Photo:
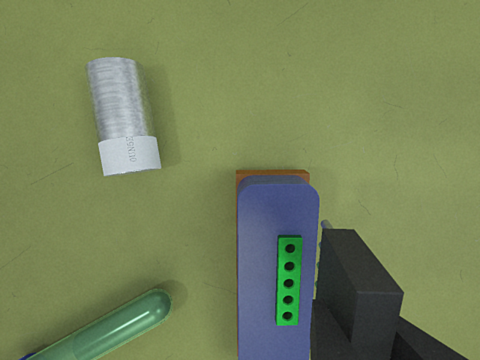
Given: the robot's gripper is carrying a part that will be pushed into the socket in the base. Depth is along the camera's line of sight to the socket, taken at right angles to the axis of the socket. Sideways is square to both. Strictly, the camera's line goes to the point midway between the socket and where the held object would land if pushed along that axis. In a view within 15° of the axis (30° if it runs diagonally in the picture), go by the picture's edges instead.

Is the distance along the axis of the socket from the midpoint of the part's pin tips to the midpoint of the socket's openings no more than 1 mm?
no
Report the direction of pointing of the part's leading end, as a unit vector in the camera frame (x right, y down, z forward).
[0.05, -0.29, 0.96]
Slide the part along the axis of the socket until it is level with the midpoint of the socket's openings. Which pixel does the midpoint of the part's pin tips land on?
(310, 245)
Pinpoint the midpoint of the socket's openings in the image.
(289, 283)
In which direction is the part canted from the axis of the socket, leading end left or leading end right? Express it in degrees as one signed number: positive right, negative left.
4.9
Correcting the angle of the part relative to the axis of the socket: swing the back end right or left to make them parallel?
right
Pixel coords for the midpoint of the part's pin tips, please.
(321, 264)
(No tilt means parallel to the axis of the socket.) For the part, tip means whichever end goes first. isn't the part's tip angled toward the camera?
yes
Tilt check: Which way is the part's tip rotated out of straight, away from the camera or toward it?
The tip is rotated 2.1° toward the camera.
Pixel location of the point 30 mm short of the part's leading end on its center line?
(351, 337)
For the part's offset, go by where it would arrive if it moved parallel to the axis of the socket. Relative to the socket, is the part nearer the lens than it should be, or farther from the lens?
Nearer
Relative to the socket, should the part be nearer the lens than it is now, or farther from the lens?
Farther
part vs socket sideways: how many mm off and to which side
14.3 mm, right
